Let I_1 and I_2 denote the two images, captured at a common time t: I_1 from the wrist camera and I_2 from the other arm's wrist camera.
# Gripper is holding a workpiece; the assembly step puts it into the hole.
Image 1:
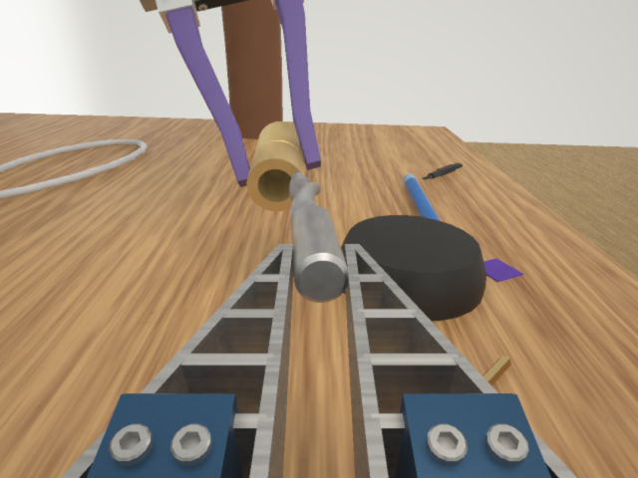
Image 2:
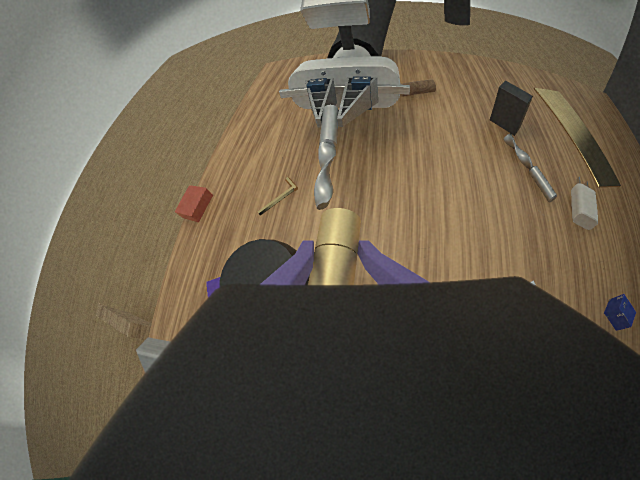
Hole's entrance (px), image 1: (275, 186)
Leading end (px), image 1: (304, 184)
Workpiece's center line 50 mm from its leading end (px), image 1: (311, 223)
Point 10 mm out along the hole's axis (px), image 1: (274, 195)
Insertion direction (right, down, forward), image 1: [-0.03, -0.51, 0.86]
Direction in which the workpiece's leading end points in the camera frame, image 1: [-0.08, -0.36, 0.93]
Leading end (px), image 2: (322, 206)
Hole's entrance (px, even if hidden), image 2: (340, 219)
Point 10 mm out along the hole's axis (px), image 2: (342, 206)
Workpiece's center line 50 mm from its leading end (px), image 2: (327, 145)
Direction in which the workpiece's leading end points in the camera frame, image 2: [-0.08, 0.95, -0.31]
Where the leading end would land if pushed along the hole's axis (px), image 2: (320, 215)
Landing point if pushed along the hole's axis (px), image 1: (304, 177)

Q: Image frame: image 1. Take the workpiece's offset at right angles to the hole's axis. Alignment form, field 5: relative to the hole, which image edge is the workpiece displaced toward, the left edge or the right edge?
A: Right edge

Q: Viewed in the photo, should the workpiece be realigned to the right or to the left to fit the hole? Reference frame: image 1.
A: Left

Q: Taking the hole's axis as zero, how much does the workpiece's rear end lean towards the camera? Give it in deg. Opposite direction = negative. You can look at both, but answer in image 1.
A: 9.8

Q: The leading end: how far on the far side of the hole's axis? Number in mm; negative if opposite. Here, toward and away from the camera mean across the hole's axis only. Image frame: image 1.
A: -4.9
